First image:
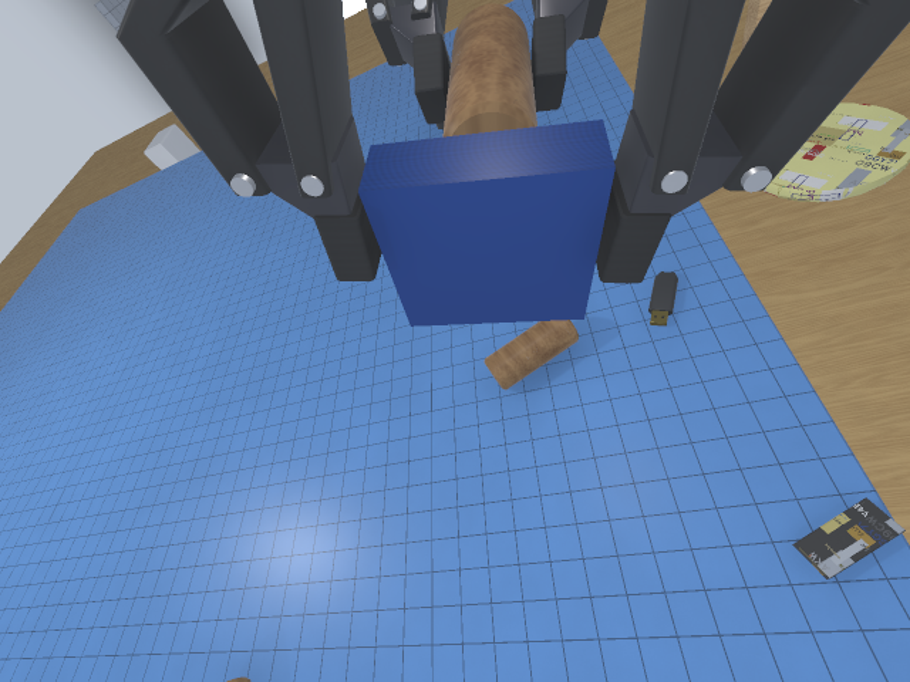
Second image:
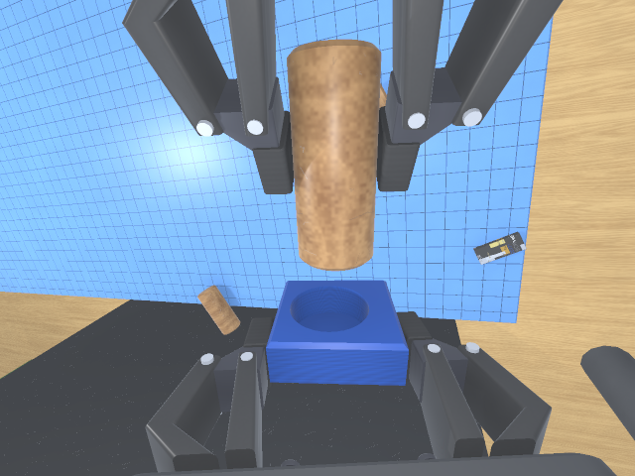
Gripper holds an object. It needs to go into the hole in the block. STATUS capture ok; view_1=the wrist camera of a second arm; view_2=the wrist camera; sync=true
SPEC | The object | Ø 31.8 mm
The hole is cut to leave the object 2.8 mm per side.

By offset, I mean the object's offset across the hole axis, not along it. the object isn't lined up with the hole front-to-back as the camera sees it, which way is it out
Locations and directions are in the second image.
forward, toward the camera

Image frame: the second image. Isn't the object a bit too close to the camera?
Yes

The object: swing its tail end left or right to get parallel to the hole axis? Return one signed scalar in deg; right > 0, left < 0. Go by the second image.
0

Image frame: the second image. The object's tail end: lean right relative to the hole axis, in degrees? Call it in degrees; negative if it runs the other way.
0

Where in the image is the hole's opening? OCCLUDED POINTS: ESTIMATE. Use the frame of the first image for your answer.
(479, 217)

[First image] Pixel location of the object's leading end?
(489, 155)

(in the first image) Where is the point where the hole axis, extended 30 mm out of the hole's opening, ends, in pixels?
(480, 156)

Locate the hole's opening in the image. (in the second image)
(329, 306)

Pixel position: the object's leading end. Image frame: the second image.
(335, 256)

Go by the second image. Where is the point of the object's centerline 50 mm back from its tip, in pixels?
(334, 133)

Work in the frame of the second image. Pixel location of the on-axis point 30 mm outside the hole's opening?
(328, 247)

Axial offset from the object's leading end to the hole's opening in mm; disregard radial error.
27.0 mm

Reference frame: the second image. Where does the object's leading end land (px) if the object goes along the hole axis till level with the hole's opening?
(336, 308)

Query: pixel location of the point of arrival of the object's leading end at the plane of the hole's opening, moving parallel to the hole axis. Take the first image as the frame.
(489, 210)
